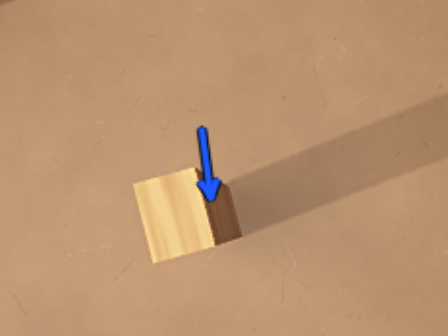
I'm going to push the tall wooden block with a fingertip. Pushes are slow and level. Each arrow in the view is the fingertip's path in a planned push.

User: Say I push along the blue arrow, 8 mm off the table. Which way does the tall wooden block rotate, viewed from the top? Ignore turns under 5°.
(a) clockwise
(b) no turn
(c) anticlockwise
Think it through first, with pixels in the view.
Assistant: The push goes from (201, 129) to (210, 197).
In the view, it goes mostly down.
The center of mass is at (199, 216). Projected to the push's height, it's at (213, 216).
The push's line passes through the center of mass.
Pushing down, through the center of mass, slides it with almost no turn.
Answer: b
